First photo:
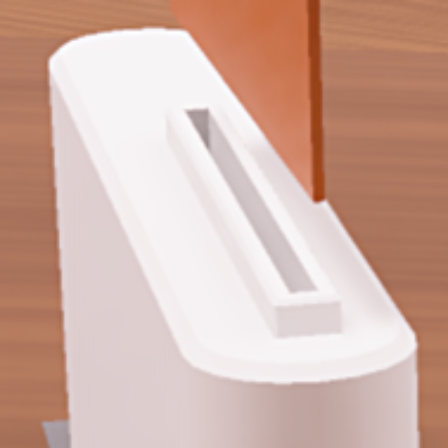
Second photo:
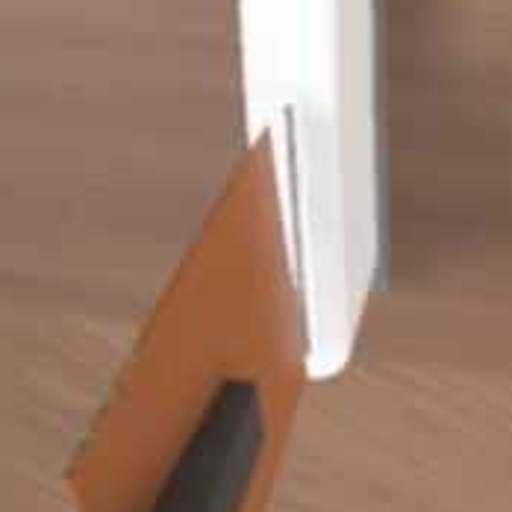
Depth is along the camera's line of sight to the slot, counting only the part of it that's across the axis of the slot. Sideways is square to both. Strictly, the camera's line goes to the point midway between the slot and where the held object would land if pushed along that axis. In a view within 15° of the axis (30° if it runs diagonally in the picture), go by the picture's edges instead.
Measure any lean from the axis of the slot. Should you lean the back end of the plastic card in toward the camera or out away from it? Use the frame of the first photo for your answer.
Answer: away
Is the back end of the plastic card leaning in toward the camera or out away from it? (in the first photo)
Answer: toward
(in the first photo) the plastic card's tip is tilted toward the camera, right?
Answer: no
